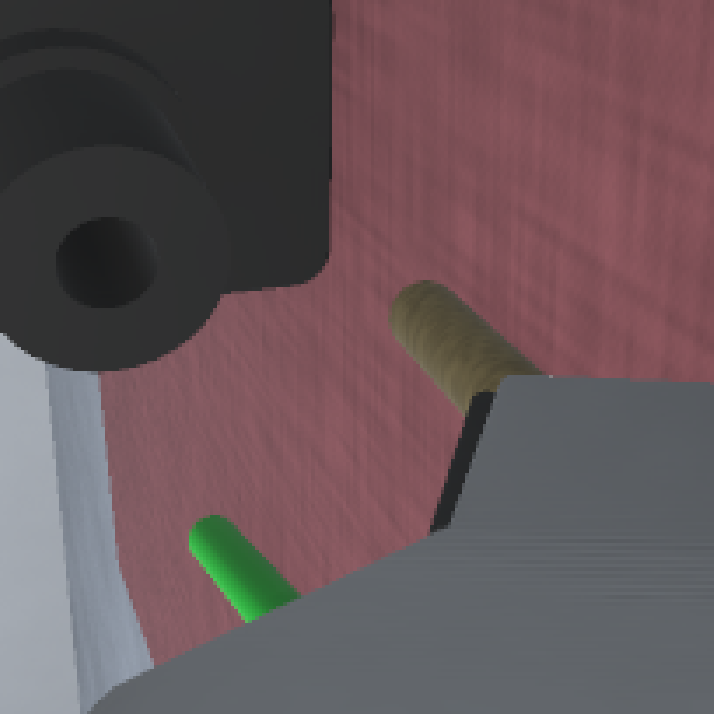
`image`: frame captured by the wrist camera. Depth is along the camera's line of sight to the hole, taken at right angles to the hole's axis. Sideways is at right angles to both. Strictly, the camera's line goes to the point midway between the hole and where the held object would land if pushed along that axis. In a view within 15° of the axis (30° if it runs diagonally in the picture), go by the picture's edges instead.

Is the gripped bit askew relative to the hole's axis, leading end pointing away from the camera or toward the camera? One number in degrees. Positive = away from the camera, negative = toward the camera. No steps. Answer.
13

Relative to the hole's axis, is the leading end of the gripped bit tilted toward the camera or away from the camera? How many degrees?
13° away

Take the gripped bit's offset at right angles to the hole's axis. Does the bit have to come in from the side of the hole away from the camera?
Yes

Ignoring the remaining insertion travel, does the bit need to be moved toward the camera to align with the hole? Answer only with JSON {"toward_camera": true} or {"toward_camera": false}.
{"toward_camera": true}
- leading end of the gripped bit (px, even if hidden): [423, 314]
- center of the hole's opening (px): [107, 263]
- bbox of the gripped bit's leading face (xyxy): [394, 285, 450, 342]
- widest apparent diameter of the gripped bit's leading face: 58 px
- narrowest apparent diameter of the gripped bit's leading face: 54 px
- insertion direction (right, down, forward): [-0.41, -0.51, 0.76]
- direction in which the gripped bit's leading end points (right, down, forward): [-0.34, -0.34, 0.88]
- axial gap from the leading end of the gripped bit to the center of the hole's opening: 8.2 mm
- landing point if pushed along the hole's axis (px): [391, 273]
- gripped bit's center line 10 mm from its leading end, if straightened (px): [465, 370]
